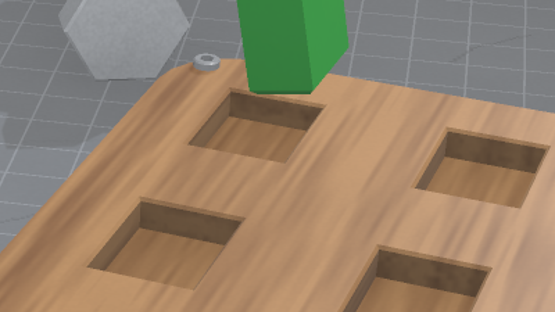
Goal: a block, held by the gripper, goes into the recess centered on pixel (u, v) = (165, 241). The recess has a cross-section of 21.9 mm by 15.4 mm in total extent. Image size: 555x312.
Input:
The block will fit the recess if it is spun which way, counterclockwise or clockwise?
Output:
counterclockwise
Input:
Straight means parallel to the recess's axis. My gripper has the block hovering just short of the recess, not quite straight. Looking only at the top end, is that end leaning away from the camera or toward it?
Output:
Away from the camera.
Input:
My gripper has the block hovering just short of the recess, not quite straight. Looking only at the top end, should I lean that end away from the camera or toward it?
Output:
Toward the camera.
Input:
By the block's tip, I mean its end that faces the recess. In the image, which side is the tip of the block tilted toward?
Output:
Right
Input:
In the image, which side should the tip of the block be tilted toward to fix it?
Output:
Left
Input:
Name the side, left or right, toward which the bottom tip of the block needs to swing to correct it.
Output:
left
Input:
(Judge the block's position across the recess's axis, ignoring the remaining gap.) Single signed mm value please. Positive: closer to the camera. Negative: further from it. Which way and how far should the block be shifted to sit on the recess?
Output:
7
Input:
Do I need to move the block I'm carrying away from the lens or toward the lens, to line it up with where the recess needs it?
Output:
I need to move it toward the lens.
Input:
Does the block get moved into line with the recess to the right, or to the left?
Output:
left
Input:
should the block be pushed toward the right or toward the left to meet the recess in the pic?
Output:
toward the left
